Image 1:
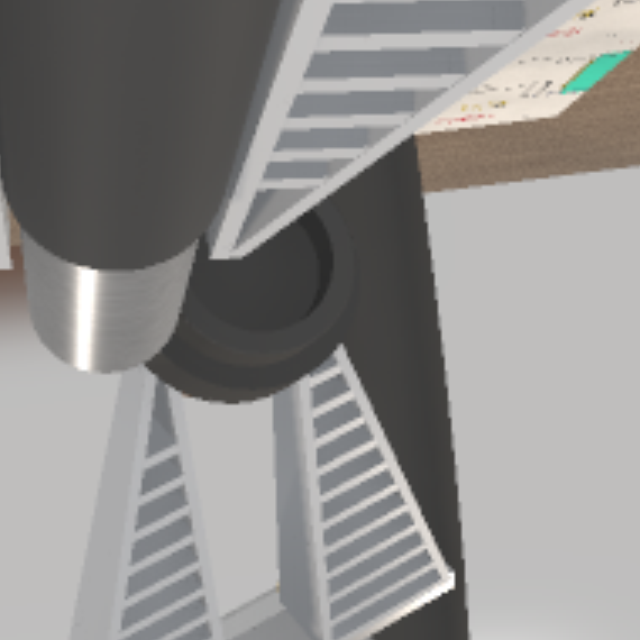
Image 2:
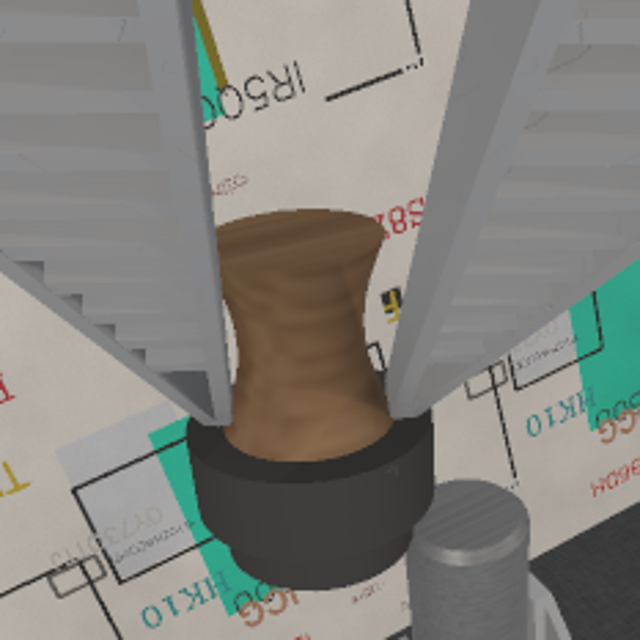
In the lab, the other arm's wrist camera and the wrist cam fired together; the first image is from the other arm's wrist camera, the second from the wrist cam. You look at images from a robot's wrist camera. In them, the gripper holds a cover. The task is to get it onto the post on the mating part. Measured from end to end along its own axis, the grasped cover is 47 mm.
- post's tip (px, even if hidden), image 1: (104, 304)
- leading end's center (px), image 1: (258, 255)
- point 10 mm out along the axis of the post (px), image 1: (102, 327)
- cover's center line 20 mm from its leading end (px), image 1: (226, 291)
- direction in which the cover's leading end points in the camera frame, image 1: [0.16, -0.21, -0.96]
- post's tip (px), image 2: (465, 513)
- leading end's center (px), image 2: (321, 534)
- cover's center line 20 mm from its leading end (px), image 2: (309, 420)
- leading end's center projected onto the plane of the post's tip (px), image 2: (323, 545)
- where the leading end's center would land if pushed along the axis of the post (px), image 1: (260, 249)
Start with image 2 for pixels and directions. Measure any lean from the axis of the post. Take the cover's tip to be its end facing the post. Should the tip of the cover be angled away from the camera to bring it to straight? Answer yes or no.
yes
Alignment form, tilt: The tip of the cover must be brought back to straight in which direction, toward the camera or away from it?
The tip must be brought back 7.3° away from the camera.
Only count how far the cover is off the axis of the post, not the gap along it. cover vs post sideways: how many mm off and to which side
22.6 mm, left
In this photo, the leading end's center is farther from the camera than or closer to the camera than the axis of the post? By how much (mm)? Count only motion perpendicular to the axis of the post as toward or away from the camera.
4.2 mm closer
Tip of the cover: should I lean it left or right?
Right.
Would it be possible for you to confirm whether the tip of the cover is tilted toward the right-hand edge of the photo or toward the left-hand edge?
It is tilted toward the left-hand edge.
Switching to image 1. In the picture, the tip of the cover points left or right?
right
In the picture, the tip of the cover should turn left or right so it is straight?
left
